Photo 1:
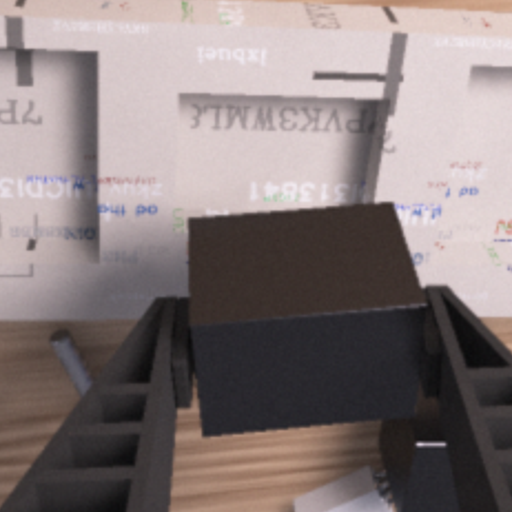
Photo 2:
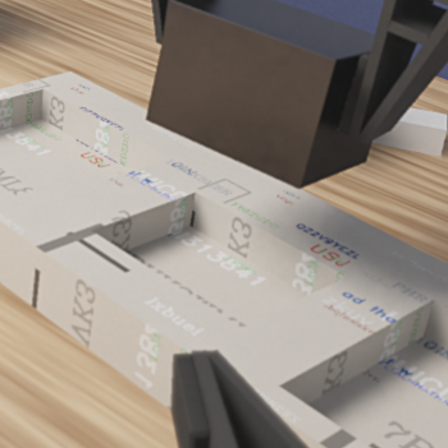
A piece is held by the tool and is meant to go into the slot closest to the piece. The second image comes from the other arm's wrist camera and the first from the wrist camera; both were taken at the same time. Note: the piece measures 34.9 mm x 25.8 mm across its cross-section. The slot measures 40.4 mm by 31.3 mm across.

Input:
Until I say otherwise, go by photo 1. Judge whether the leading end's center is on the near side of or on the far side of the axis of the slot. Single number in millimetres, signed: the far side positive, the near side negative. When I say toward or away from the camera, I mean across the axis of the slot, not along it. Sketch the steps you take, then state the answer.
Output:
Photo 1: leading end at (292, 265), slot at (279, 167)
Photo 2: leading end at (255, 141), slot at (216, 252)
Let g be the gap along the axis, d the offset away from photo 1's camera, and s the offset to the right in photo 1
s ≈ -1.4 mm
In photo 1 it looks 17.3 mm out along the axis: 0.52 g + 0.85 d + 0.01 s = 17.3
In photo 2 it looks 22.7 mm out along the axis: 0.87 g + 0.47 d + 0.18 s = 22.7
Solving: g = 23.0 mm, d = 6.3 mm
=> 6.3
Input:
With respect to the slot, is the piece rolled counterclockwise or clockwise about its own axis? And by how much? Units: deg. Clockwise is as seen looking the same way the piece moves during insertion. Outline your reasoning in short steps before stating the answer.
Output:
Across its leading end, its midline runs from (193, 273) to (389, 256)
Matched to the slot, that would run from (193, 264) to (388, 265)
So it's rolled about 7° counterclockwise
=> 7° counterclockwise
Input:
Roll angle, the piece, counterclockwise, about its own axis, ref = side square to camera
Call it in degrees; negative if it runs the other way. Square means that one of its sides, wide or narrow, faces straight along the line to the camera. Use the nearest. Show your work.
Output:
Across its leading end, its midline runs from (193, 273) to (389, 256)
Square to the camera, that would run from (194, 281) to (389, 249)
So it's rolled about 6° clockwise
=> -6
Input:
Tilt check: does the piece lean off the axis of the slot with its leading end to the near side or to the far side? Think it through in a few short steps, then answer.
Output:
If it were straight, the piece would be seen about 38° from end-on
It's seen about 43° from end-on
Its tail end leans 43 - 38 = 5° to the far side, so its leading end points to the near side
=> near side
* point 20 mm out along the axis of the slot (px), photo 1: (292, 225)
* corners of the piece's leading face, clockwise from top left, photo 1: (187, 217), (393, 200), (386, 308), (198, 325)
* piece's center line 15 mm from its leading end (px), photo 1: (302, 328)
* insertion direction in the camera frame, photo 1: [-0.12, -0.46, 0.88]
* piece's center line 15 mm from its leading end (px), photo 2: (273, 69)
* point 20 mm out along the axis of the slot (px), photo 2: (231, 164)
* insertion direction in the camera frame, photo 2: [-0.08, 0.90, 0.43]
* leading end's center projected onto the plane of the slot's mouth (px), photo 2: (236, 243)
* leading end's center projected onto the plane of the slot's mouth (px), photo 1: (278, 195)
